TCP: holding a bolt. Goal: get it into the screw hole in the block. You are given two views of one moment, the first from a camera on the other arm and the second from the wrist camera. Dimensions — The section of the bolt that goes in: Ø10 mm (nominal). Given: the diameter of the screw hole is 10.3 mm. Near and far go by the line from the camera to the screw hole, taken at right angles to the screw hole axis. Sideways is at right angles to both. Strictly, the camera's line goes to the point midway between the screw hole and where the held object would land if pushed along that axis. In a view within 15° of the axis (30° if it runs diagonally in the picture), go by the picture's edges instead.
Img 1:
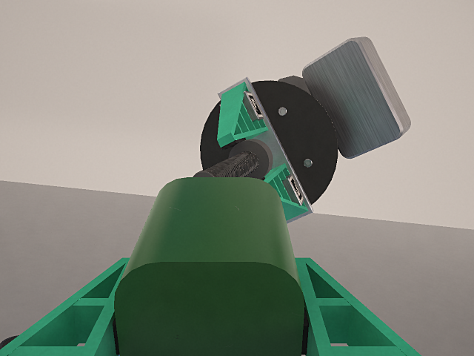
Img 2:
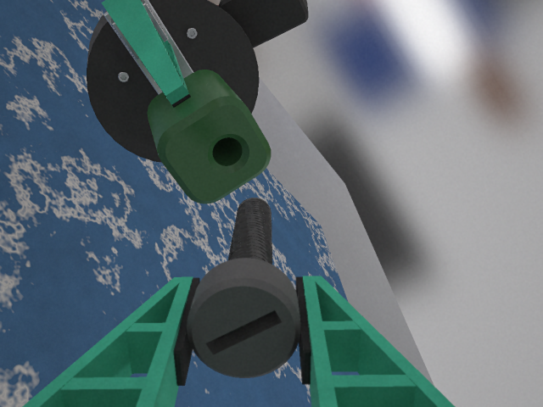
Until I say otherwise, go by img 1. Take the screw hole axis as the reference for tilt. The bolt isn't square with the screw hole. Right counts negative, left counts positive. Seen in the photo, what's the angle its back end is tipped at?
-19°
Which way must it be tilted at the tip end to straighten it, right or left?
right
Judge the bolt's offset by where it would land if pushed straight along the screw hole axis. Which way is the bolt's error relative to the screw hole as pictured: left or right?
Left
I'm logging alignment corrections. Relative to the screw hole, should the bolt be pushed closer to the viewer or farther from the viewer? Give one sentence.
It should be pushed closer to the viewer.
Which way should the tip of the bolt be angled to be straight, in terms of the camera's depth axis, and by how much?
Away from the camera, 7°
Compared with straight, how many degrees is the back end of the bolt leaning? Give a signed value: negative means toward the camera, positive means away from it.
+7°
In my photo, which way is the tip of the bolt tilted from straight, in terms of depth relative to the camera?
Toward the camera
